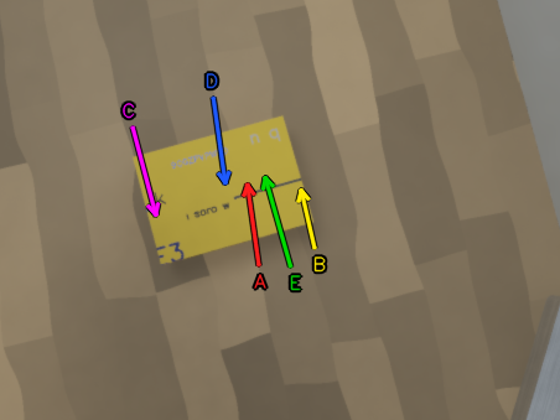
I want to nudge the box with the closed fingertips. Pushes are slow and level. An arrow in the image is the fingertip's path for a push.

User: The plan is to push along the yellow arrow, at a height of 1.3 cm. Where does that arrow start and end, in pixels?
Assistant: From (314, 247) to (301, 190)

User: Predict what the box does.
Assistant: It slides, and turns counterclockwise by about 25° (seen from above).
